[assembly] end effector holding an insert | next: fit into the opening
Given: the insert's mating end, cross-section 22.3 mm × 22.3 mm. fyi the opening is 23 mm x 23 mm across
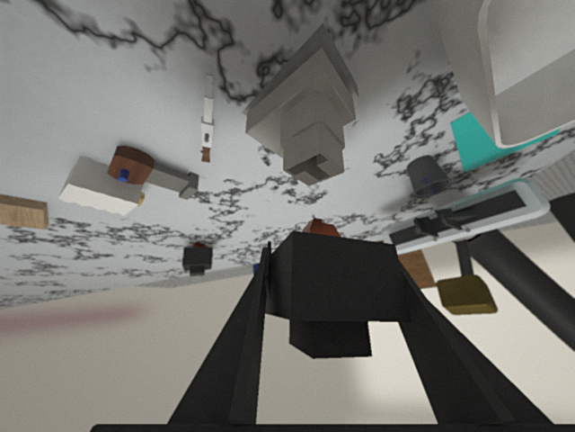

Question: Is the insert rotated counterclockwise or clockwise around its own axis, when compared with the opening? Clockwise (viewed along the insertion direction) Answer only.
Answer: counterclockwise
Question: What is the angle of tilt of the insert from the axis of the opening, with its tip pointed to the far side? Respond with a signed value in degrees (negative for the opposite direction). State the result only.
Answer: 6.1
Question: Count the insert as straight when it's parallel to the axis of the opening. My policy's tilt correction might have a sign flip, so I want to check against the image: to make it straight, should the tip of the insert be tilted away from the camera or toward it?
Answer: The tip should be tilted toward the camera.
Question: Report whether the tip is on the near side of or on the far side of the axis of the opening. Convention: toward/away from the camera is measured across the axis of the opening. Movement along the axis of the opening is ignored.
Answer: far side
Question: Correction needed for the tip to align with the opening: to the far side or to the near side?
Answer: near side
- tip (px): (320, 224)
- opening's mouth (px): (314, 170)
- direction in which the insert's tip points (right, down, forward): [0.03, -0.91, 0.42]
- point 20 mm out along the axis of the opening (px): (315, 202)
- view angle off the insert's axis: 67.4°
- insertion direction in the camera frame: [0.00, -0.94, 0.33]
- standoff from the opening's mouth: 29.8 mm
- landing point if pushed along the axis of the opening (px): (317, 179)
